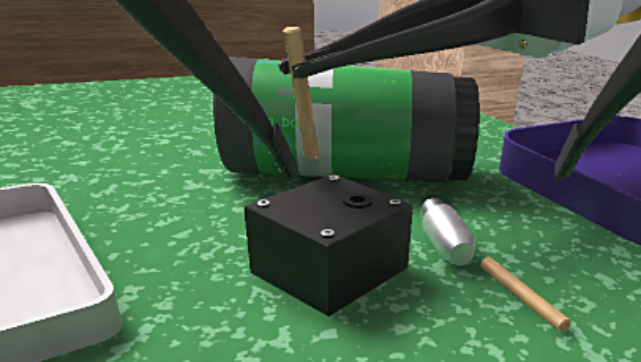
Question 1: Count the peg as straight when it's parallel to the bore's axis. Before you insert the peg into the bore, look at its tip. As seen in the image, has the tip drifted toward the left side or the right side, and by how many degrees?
The right side, 7 degrees
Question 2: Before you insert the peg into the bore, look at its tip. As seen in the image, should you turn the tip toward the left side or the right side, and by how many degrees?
The left side, 7 degrees
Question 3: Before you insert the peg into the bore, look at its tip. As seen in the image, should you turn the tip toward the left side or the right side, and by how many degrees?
The left side, 7 degrees
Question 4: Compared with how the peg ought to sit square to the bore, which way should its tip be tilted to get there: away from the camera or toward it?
Toward it
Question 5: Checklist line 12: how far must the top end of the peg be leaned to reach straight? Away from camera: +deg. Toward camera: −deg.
5°
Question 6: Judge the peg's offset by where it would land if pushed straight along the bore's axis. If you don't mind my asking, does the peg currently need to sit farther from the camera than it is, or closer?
closer
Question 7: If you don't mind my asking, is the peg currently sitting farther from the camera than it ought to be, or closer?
farther
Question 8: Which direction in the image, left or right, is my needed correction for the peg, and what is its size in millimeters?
Right, 19.4 mm
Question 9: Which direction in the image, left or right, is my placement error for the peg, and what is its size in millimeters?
Left, 19.4 mm
